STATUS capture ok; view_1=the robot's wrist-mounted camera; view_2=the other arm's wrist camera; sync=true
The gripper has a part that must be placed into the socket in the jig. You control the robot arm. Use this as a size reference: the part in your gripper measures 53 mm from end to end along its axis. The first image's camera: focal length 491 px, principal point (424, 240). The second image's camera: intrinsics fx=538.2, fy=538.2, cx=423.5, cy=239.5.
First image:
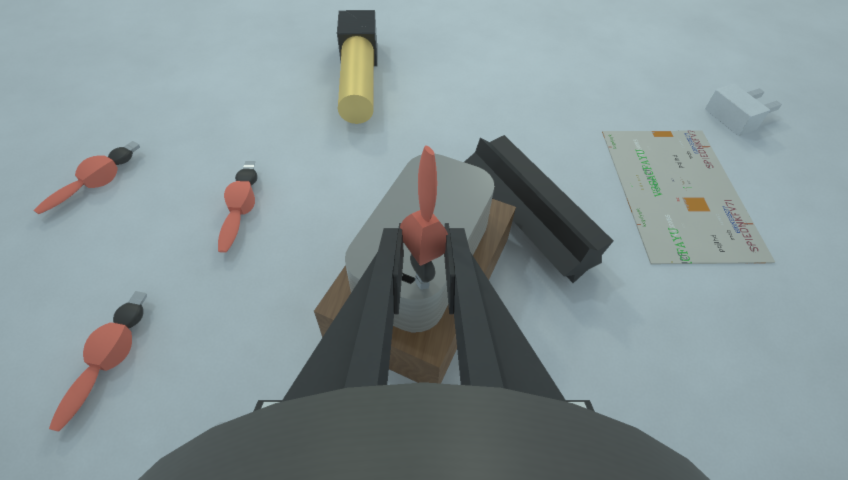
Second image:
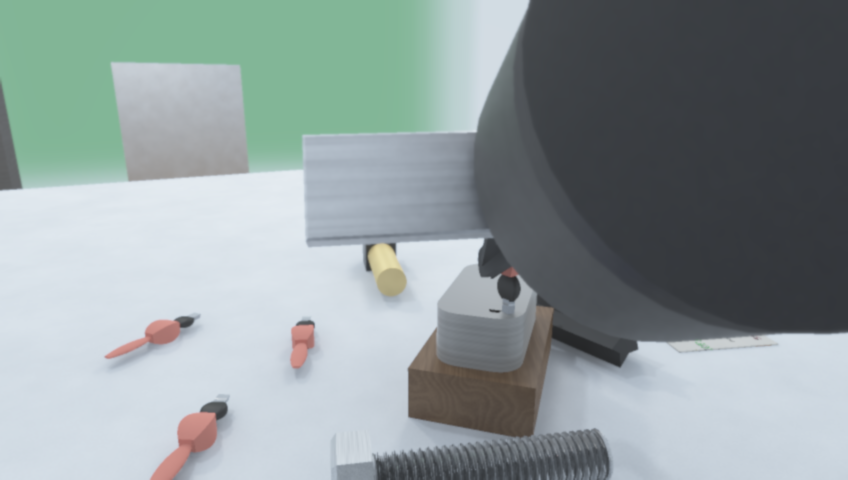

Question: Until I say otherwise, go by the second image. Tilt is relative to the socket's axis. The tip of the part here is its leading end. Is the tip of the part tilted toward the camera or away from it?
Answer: toward
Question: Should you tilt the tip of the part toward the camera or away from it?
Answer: away
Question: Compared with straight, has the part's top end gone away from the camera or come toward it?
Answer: Away
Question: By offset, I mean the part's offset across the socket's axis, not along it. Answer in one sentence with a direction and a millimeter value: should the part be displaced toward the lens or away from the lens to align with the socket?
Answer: It should be displaced 0.9 mm away from the lens.
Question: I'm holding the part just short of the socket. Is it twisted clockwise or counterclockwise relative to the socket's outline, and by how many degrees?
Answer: Clockwise, 34 degrees.
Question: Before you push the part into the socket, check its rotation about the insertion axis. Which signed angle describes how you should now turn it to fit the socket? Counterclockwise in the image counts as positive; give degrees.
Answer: +34°
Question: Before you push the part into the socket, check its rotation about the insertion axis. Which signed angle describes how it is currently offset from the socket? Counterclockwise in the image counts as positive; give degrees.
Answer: -34°
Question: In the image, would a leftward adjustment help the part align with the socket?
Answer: Yes
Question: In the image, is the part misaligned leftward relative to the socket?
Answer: No
